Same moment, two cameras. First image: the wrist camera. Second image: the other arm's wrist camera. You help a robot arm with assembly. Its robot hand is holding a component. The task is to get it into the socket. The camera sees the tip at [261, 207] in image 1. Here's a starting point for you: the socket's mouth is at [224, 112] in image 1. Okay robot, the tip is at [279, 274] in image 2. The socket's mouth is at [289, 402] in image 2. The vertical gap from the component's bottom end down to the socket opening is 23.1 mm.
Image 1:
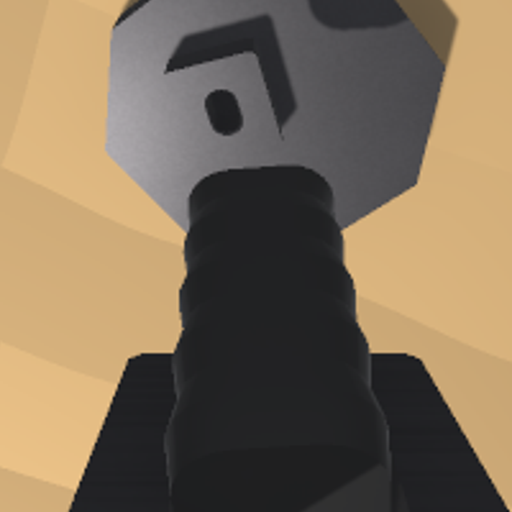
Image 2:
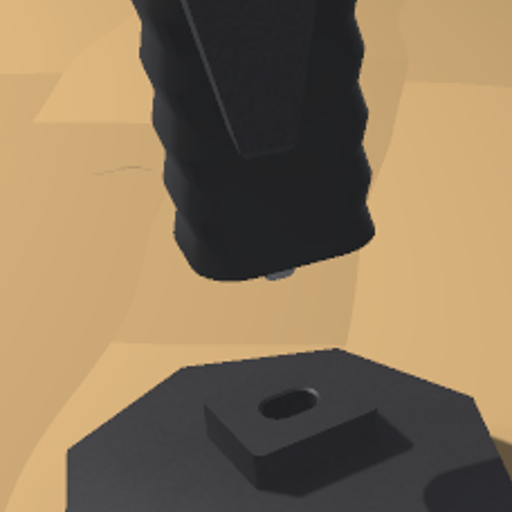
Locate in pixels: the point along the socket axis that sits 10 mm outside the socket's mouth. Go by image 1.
[222, 145]
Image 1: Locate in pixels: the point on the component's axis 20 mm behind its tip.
[270, 339]
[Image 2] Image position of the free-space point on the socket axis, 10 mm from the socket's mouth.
[284, 340]
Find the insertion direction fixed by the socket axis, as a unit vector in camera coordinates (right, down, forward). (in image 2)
[0.02, 0.77, 0.64]
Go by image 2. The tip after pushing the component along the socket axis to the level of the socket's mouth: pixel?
[290, 428]
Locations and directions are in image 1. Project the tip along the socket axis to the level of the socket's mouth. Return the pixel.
[258, 119]
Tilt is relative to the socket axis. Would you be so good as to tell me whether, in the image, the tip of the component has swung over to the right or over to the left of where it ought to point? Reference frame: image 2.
It has swung 2° over to the right.
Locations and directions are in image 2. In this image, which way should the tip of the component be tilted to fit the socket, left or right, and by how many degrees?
Left, 2 degrees
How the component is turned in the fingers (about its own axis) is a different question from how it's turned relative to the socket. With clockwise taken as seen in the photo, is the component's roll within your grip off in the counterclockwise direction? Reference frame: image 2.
Yes
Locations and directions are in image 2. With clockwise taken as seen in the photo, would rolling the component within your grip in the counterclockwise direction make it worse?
Yes
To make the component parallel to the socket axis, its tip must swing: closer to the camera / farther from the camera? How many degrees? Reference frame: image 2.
2° closer
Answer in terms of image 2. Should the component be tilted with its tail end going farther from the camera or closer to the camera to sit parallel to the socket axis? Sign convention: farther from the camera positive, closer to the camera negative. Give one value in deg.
2
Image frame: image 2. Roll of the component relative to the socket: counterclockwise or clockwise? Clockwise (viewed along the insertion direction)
Clockwise
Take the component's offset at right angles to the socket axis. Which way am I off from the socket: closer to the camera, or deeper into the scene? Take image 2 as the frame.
Closer to the camera.
